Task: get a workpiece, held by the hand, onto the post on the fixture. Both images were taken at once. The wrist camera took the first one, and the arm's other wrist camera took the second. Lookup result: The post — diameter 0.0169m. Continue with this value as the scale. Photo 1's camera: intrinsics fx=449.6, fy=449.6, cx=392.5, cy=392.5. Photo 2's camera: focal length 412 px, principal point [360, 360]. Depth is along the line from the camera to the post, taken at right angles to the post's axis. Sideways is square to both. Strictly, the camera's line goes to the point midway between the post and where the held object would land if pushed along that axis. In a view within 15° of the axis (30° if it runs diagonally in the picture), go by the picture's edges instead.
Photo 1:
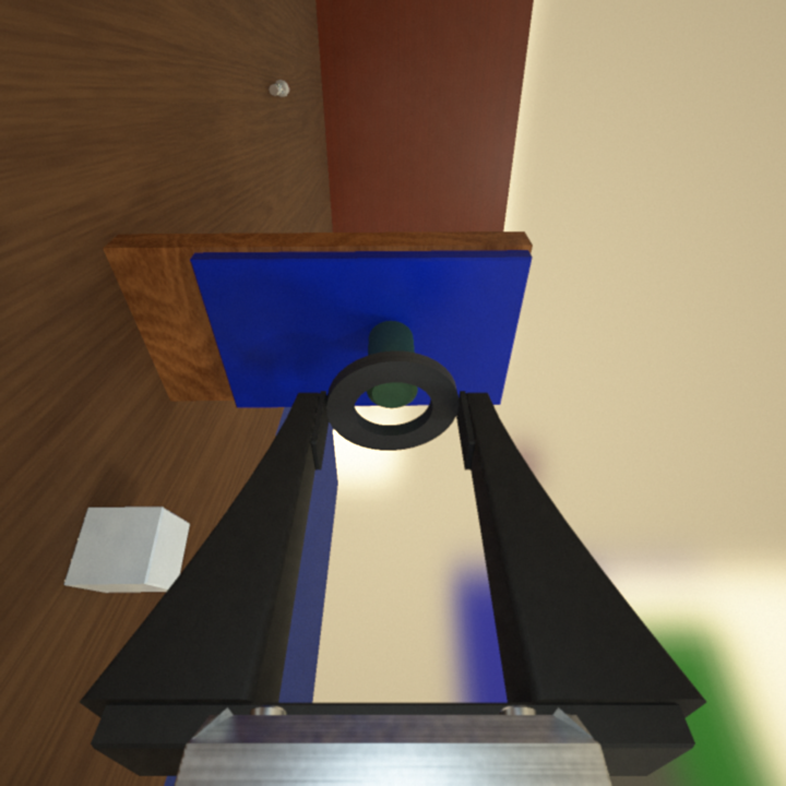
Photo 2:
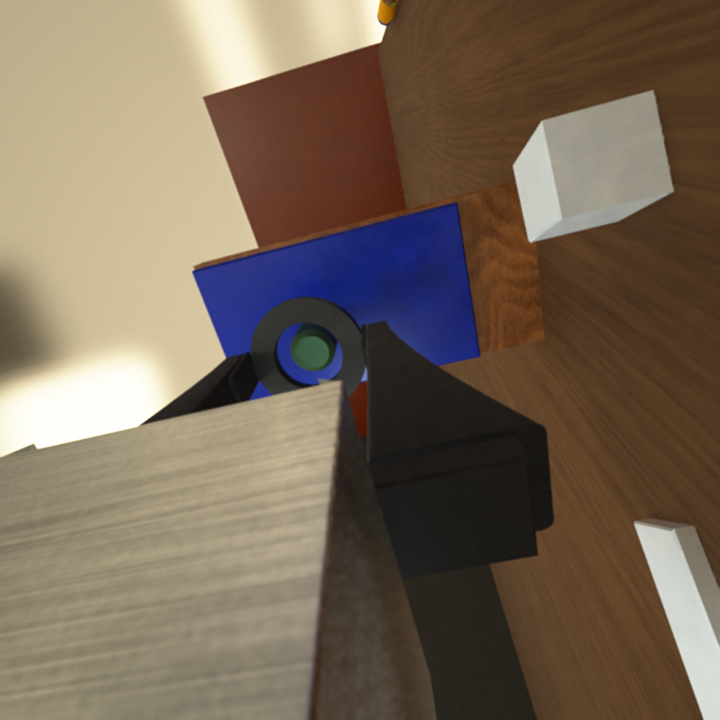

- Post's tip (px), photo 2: [311, 352]
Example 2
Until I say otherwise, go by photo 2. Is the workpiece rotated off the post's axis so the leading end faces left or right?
Right
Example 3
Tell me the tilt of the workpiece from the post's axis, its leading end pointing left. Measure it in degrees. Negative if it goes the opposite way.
-4.8
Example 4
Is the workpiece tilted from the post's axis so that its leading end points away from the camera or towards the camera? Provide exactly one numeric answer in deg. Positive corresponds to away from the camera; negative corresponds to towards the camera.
1.9
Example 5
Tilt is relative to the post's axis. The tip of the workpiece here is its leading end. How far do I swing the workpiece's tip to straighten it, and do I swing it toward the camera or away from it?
1.9°, toward the camera
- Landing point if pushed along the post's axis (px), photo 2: [311, 350]
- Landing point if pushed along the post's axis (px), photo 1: [392, 395]
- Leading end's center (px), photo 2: [310, 352]
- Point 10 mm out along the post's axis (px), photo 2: [308, 362]
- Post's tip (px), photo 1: [392, 393]
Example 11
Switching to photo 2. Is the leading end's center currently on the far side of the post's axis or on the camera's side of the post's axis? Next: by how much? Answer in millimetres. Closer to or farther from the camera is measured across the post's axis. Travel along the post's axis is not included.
Camera's side, 1 mm
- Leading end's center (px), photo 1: [392, 399]
